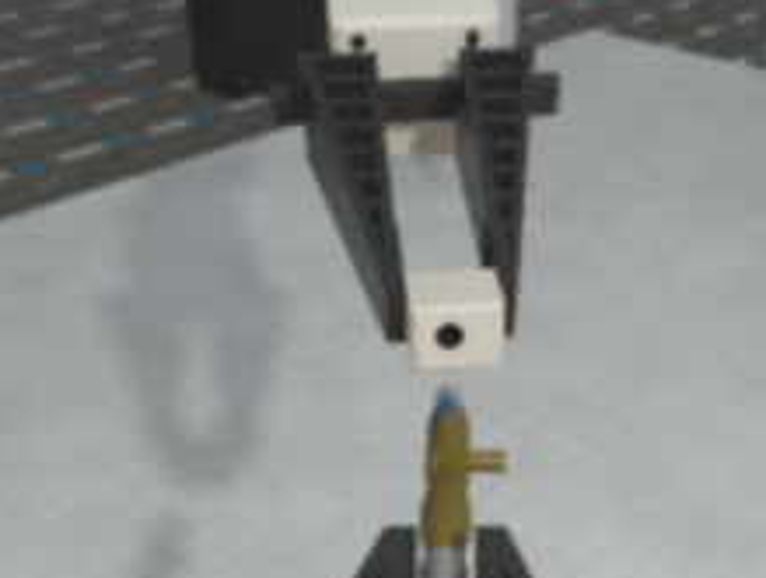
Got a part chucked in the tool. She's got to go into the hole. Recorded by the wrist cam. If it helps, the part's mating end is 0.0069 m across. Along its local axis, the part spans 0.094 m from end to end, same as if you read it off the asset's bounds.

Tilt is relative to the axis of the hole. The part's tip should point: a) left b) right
a
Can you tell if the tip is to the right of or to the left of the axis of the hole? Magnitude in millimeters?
Left, 2.8 mm
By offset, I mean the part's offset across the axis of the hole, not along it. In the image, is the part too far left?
Yes
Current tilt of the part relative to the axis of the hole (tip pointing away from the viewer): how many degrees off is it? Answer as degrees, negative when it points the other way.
9
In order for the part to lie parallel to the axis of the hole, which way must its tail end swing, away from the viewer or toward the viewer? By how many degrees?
Away, 9 degrees
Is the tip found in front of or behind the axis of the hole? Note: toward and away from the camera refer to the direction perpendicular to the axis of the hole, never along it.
Behind
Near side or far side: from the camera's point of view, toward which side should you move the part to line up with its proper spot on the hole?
Near side
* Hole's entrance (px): (449, 336)
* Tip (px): (449, 396)
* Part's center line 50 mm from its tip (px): (445, 515)
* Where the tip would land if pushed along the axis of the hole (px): (440, 348)
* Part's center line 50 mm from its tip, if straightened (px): (479, 543)
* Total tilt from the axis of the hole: 10 degrees
